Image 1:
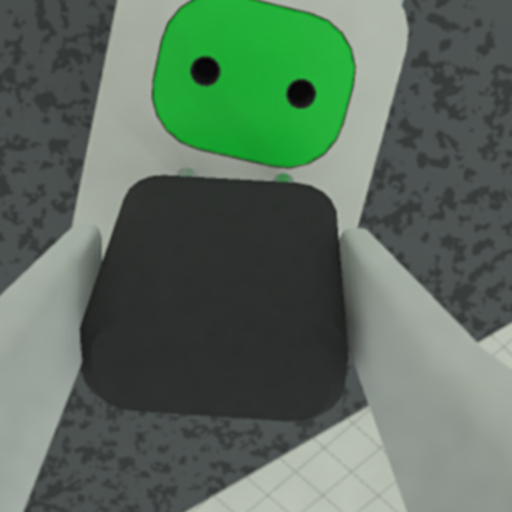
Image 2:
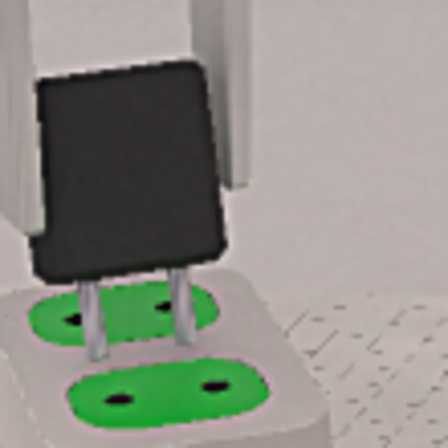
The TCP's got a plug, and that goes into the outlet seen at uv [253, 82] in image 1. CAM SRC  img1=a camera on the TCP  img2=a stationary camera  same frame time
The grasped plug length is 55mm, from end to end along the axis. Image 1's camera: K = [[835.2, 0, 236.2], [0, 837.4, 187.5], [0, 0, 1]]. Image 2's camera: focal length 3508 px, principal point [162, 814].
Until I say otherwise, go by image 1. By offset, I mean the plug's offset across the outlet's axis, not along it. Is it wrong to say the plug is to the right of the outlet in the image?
Yes
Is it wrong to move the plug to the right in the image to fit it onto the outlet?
No
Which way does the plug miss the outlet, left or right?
left
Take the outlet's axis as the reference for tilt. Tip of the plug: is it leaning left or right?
Right.
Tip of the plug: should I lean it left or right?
Left.
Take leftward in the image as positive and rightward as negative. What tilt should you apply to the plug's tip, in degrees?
4°
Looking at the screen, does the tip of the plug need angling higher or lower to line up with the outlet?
Lower
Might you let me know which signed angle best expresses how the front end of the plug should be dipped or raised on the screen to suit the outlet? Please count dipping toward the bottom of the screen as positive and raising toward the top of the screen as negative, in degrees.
+18°
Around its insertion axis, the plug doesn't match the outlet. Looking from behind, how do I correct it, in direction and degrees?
Clockwise by 11°
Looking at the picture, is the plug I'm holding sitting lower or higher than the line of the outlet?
lower
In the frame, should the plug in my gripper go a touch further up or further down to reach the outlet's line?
up
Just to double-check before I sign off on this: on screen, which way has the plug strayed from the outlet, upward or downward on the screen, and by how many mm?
Downward, 18.7 mm
